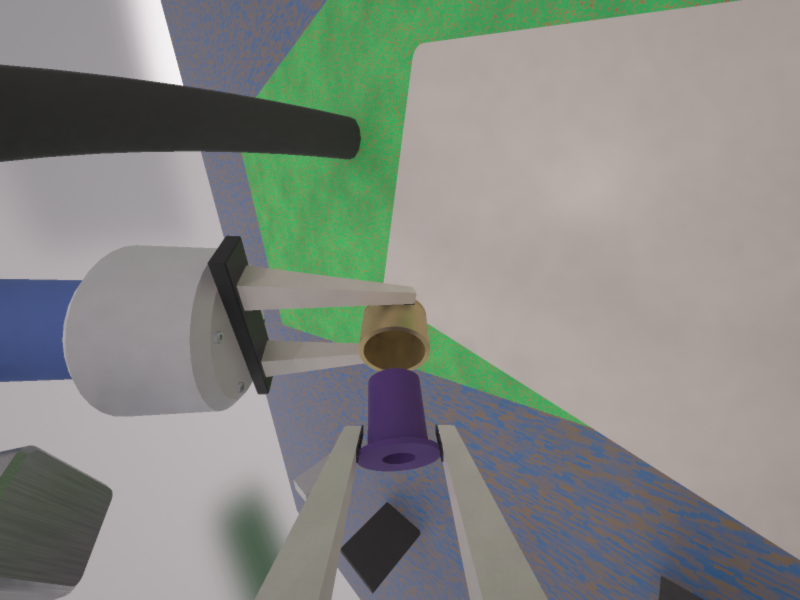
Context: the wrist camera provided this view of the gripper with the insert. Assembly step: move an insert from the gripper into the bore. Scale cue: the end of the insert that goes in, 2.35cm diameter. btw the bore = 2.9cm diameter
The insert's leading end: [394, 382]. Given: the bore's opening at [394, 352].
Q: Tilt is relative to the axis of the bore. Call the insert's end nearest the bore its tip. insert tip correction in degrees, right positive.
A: 4
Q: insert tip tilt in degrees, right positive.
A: -4
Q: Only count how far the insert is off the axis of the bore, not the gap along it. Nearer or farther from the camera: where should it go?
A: nearer
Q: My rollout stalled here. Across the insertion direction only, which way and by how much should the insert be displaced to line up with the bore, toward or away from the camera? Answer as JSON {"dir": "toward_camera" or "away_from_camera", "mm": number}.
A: {"dir": "toward_camera", "mm": 7.5}
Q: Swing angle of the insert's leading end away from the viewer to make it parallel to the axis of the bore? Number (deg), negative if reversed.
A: 5
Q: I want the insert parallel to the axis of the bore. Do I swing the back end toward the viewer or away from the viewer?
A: toward
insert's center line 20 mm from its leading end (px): [397, 427]
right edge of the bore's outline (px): [425, 352]
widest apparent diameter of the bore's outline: 62 px
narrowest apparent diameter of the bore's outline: 40 px
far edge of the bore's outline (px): [394, 370]
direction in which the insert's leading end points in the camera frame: [-0.08, -0.69, 0.72]
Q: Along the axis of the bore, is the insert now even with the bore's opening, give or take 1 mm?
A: no
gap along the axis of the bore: 11.4 mm
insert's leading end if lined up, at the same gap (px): [394, 372]
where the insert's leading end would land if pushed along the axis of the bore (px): [394, 362]
